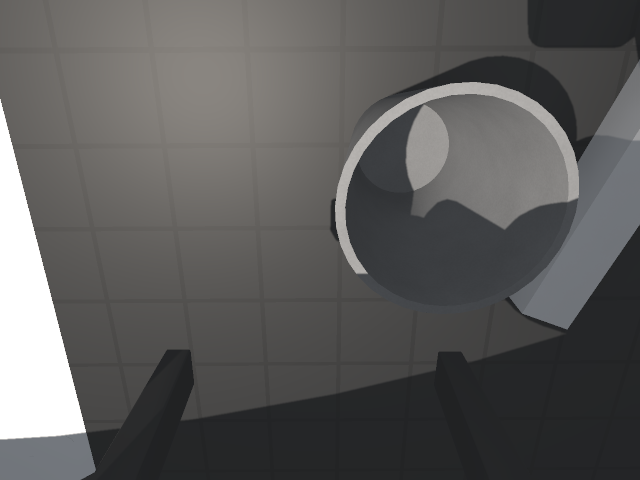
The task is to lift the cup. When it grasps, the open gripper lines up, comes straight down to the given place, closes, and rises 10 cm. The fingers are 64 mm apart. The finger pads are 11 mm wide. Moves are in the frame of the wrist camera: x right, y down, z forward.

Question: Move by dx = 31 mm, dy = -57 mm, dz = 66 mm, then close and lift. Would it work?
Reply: Yes

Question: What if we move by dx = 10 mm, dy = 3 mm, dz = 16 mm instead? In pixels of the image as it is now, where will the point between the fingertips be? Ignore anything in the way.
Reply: [347, 362]

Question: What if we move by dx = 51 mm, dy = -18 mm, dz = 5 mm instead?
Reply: [501, 298]

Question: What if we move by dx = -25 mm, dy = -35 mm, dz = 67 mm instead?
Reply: [254, 237]

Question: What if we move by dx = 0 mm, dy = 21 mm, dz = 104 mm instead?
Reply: [317, 352]

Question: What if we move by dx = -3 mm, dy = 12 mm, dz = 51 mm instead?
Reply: [308, 362]

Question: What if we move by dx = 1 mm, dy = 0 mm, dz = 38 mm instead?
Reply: [319, 337]

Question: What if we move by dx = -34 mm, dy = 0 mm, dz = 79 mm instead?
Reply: [237, 317]

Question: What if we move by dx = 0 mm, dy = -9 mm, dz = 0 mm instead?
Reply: [314, 332]
